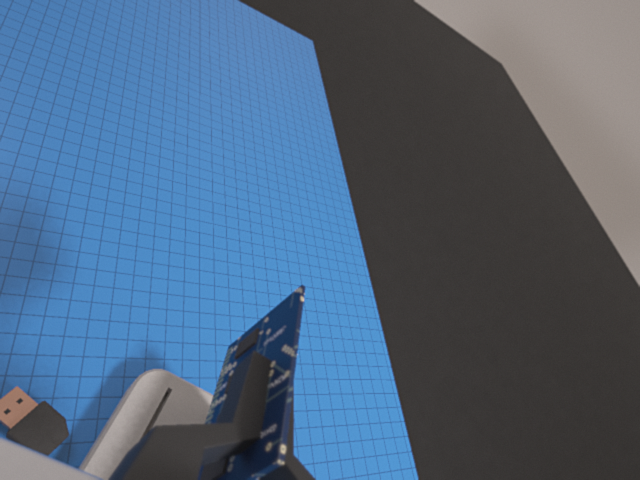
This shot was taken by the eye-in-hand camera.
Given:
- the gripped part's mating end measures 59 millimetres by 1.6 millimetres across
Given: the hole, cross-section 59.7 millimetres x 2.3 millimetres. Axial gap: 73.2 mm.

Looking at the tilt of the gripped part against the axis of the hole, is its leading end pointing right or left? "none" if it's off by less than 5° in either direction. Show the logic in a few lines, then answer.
Leading end at (208, 418)
30 mm back along its center line: (266, 375)
If it were straight, that would be at (249, 393)
The difference has a component of 17.0 px right
At about 3.3 px/mm, that's 17.0 / 3.3 = 5.2 mm
Its back end leans asin(5.2 / 30) = 10° that way, so its leading end points left
Answer: Left
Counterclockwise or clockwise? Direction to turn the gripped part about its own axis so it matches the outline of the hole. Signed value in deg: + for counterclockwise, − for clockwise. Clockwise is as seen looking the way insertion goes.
-2
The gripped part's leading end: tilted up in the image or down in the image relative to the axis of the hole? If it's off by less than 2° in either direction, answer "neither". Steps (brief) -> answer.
Leading end at (208, 418)
30 mm back along its center line: (266, 375)
If it were straight, that would be at (249, 393)
The difference has a component of 22.5 px up in the image
At about 3.63 px/mm, that's 22.5 / 3.63 = 6.2 mm
Its back end leans asin(6.2 / 30) = 12° that way, so its leading end points down in the image
Answer: Down
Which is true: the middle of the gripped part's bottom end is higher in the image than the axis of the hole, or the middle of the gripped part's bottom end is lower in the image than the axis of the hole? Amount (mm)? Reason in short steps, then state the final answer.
Leading end at (208, 418), hole at (136, 451)
Gap along the axis ≈ 73.2 mm
Pushed straight in, it lands at (145, 457)
Its miss has a component of 4.3 px down in the image
Scale that way ≈ 2.63 px/mm
Offset = 4.3 / 2.63 = 1.6 mm
Answer: 1.6 mm lower
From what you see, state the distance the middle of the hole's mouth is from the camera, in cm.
21.6 cm
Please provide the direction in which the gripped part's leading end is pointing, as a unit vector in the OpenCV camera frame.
[-0.67, 0.60, 0.43]
